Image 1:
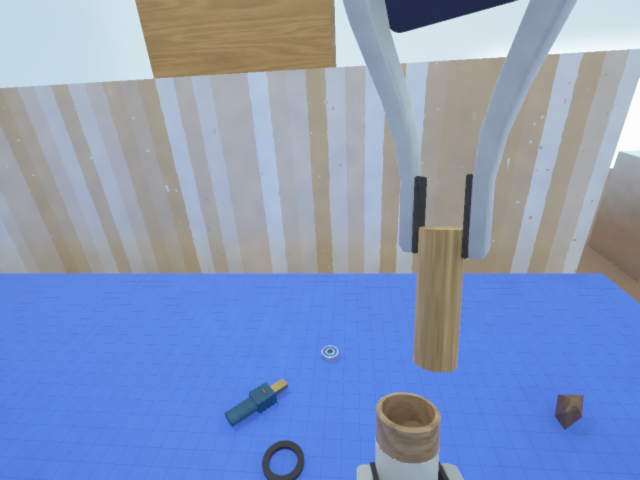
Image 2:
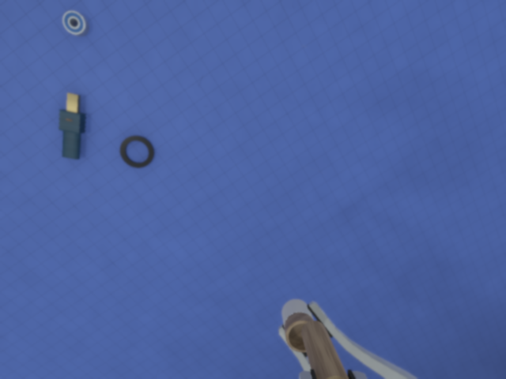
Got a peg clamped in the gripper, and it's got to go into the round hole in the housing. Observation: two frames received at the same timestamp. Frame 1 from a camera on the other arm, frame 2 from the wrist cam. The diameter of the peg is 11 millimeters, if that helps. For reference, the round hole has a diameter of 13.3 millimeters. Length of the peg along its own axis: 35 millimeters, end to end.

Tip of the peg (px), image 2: (314, 332)
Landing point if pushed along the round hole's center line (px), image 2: (309, 320)
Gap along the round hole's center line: 10.6 mm
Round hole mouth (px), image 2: (302, 337)
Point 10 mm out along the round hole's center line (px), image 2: (305, 350)
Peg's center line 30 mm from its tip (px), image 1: (440, 249)
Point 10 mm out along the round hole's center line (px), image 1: (408, 373)
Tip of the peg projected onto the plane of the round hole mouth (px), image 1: (433, 398)
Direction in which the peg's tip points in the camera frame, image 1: [0.00, 0.99, 0.14]
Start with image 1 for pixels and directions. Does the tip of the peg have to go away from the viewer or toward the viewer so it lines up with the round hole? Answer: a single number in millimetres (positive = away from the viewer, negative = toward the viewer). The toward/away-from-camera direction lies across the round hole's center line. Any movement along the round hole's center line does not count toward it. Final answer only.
-6.6
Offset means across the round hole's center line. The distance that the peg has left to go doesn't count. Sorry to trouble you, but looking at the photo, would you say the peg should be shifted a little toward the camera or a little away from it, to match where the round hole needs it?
toward
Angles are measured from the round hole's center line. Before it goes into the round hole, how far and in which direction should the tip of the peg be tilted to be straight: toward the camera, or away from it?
2.0° away from the camera
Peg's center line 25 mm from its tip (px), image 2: (327, 370)
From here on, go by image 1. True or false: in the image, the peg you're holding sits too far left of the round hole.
False
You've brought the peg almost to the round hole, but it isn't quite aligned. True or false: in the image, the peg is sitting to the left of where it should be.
False
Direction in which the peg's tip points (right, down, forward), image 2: [0.04, -0.02, 1.00]
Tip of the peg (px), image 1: (434, 362)
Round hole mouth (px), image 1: (407, 409)
